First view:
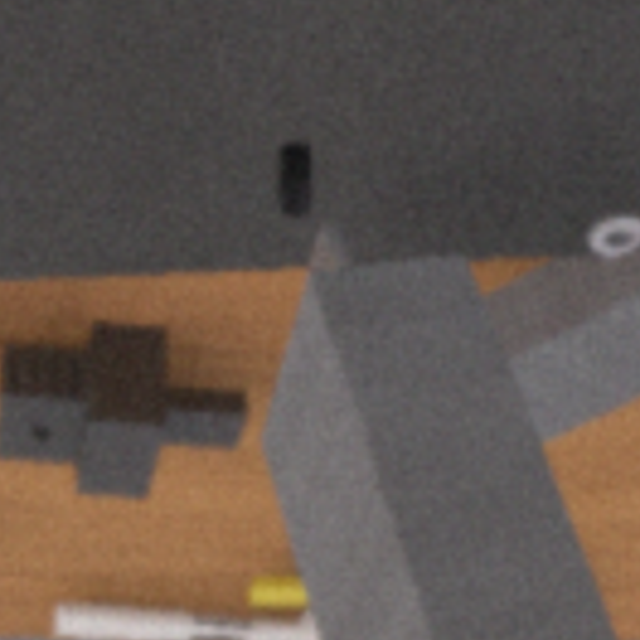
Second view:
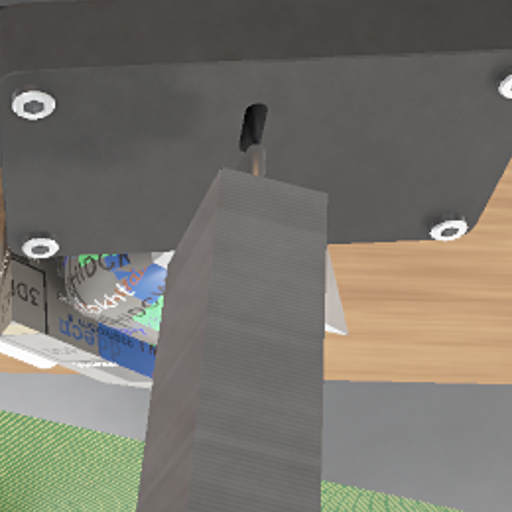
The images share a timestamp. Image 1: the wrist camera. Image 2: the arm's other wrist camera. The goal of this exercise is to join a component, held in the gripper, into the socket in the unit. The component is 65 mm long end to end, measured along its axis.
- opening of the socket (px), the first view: x=296, y=180
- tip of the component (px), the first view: x=324, y=254
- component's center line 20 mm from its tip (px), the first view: x=385, y=435
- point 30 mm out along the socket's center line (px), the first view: x=310, y=459
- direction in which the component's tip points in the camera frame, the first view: [-0.25, -0.74, 0.62]
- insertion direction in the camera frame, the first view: [-0.03, -0.78, 0.63]
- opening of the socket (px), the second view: x=252, y=128
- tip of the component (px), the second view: x=247, y=165
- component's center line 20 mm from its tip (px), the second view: x=237, y=288
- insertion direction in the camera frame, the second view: [-0.03, -0.78, 0.63]
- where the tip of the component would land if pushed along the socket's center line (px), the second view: x=238, y=123
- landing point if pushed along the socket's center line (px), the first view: x=319, y=189
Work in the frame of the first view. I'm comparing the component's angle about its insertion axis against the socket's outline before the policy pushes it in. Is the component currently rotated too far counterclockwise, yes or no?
No.
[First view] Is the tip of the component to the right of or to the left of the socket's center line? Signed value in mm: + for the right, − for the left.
2
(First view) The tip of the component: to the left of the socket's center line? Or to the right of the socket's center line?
right
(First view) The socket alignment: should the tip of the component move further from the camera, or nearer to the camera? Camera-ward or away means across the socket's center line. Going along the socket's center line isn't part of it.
nearer
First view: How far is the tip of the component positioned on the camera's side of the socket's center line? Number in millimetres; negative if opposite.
-2
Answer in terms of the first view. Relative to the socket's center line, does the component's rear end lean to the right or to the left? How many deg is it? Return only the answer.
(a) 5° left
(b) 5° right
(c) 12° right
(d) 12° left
c
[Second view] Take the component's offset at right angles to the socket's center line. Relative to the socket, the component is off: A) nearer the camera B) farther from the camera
A
